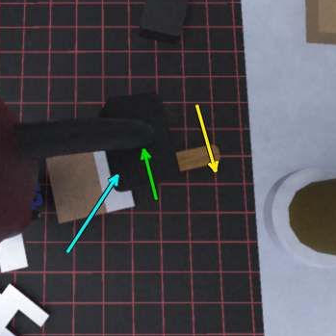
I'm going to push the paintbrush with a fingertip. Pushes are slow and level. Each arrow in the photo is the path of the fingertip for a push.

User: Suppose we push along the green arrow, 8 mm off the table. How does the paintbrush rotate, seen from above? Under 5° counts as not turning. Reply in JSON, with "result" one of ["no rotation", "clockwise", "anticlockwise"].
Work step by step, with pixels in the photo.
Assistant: The push goes from (156, 198) to (144, 150).
In the photo, it goes mostly up.
The center of mass is at (116, 176).
The push's line passes right of the center of mass.
Pushing up, right of the center of mass, turns it counterclockwise.
Answer: {"result": "anticlockwise"}
